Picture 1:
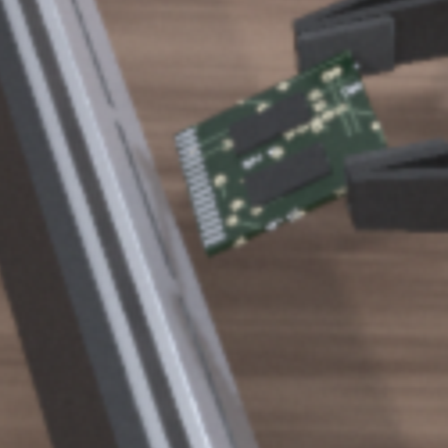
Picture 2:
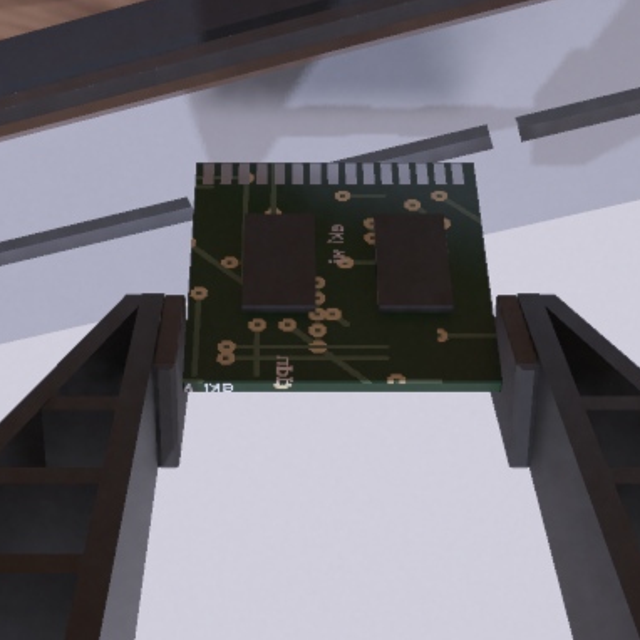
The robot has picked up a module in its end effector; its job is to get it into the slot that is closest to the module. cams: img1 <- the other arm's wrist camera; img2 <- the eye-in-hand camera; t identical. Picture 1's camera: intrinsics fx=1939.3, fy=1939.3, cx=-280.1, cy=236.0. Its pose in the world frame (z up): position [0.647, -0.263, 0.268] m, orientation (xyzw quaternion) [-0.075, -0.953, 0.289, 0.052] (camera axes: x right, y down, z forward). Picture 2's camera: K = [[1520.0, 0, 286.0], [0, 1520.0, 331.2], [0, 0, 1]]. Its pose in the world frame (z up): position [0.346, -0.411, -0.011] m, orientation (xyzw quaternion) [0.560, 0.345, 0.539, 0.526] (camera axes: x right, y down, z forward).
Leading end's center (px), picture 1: (190, 194)
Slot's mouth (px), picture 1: (144, 198)
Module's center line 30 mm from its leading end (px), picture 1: (351, 117)
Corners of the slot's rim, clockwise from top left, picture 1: (113, 117), (121, 126), (178, 283), (169, 275)
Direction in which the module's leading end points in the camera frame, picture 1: [-0.82, 0.43, 0.38]
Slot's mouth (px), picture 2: (351, 169)
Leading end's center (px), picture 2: (334, 166)
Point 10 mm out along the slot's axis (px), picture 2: (354, 226)
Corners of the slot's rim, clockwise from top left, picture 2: (213, 190), (486, 124), (493, 148), (223, 213)
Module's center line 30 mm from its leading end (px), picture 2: (341, 360)
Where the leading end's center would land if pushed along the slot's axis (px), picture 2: (333, 131)
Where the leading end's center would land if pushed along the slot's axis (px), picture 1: (157, 210)
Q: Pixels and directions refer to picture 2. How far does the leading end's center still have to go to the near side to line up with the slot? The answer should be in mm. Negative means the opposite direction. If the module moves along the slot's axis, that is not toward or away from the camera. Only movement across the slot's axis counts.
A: -5.9
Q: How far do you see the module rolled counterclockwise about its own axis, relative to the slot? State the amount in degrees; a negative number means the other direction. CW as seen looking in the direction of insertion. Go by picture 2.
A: -17
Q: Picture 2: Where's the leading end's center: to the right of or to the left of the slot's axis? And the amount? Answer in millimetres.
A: Left, 1.9 mm
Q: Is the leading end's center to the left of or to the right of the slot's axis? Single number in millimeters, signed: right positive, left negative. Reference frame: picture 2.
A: -1.9
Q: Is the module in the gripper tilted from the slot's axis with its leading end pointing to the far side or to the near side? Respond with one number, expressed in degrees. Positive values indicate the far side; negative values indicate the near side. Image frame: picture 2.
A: 0
